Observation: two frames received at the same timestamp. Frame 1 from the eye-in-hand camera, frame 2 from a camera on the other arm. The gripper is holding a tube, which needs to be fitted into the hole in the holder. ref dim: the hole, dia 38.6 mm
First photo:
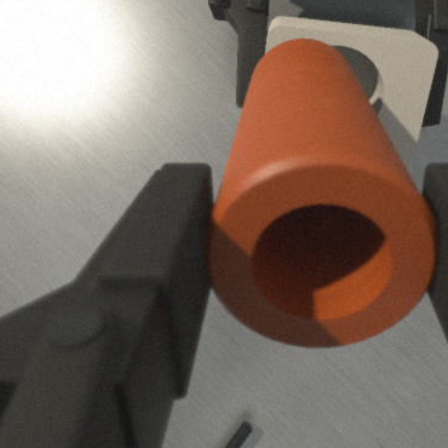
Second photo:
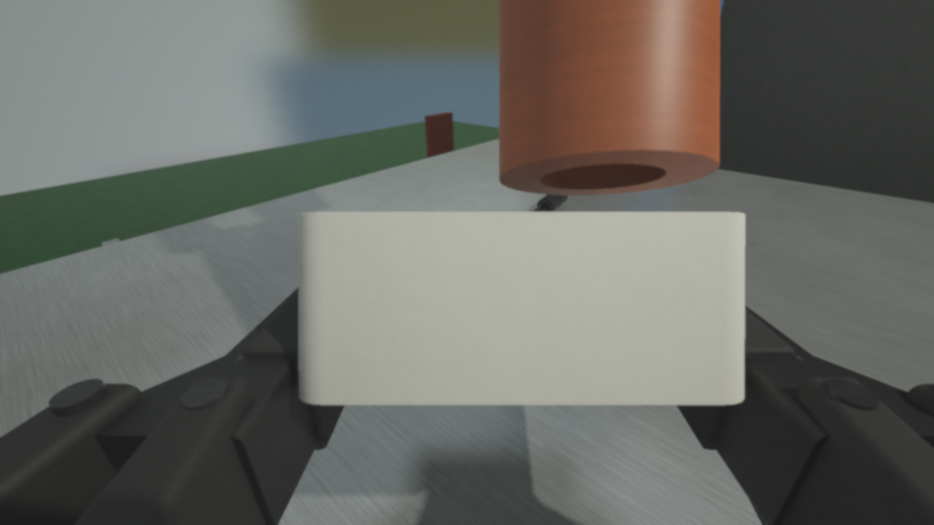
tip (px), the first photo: (302, 91)
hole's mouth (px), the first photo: (333, 96)
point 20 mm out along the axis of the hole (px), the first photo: (338, 112)
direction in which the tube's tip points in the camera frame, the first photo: [0.00, -0.40, 0.92]
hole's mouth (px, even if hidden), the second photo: (531, 226)
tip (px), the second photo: (599, 178)
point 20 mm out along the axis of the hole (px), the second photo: (532, 125)
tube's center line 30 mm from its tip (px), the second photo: (600, 20)
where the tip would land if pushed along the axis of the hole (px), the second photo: (599, 225)
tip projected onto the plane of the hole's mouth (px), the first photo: (302, 85)
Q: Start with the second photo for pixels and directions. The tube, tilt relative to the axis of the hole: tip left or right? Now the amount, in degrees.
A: 0.0°
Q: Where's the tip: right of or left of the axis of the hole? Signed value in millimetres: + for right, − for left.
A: +13
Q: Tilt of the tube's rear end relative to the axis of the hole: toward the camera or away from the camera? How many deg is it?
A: 0.0°
